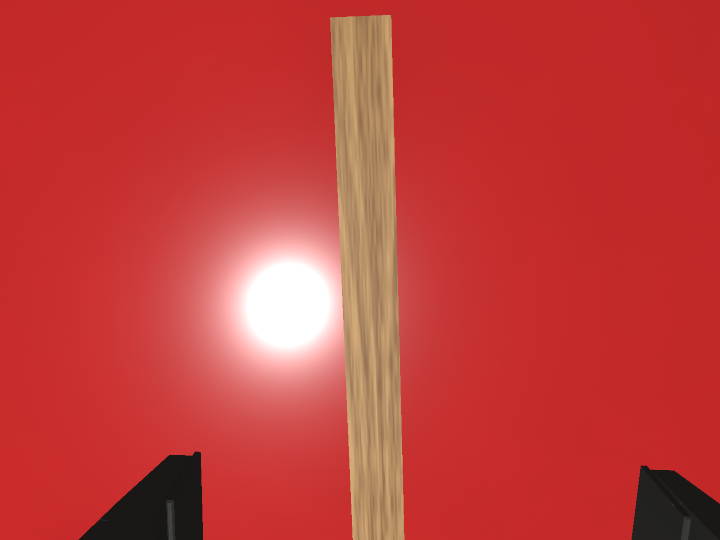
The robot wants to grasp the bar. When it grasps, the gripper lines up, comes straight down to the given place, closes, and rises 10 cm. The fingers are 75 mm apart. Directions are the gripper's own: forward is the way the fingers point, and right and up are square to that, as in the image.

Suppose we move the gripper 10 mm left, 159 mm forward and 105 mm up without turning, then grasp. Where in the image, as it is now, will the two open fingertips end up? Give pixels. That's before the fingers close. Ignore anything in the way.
[279, 30] and [469, 34]

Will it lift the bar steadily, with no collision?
Yes
